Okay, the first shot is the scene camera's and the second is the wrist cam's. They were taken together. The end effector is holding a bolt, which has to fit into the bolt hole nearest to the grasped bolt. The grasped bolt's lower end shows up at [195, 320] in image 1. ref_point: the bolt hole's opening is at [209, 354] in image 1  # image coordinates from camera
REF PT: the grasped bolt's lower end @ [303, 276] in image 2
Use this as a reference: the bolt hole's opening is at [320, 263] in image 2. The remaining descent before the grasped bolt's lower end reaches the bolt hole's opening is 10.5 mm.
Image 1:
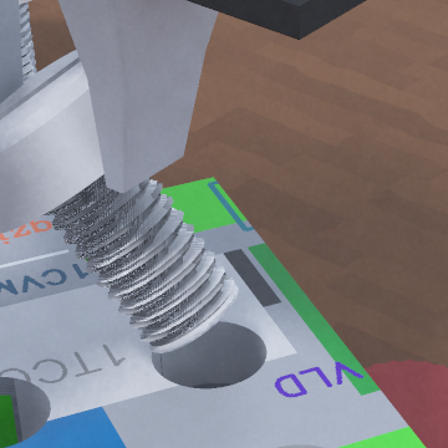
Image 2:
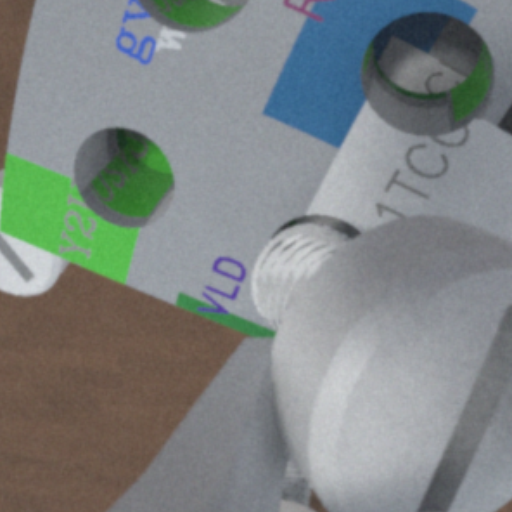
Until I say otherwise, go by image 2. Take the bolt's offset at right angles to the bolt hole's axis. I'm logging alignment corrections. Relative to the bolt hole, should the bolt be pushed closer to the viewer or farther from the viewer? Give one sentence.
It should be pushed farther from the viewer.

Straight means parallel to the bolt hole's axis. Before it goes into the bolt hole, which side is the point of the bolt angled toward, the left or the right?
It's angled toward the left.

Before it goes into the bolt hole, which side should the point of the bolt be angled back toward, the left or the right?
It should be angled back toward the right.

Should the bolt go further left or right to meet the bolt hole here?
right

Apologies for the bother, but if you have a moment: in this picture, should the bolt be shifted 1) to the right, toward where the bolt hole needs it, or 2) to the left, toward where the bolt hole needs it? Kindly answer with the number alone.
1

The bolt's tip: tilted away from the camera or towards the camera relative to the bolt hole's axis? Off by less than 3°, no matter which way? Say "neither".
away
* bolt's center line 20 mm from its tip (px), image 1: [128, 233]
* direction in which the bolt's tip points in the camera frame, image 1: [0.52, 0.75, 0.41]
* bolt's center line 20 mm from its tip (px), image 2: [355, 319]
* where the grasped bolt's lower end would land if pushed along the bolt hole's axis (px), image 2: [312, 244]
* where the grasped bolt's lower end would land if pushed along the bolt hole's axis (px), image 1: [199, 366]

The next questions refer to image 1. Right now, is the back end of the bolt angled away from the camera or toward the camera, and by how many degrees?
Away from the camera, 15 degrees

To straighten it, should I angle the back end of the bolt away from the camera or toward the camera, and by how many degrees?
Toward the camera, 15 degrees

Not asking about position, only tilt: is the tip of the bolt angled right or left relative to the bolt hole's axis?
right

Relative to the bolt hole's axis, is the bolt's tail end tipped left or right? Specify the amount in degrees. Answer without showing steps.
32° left
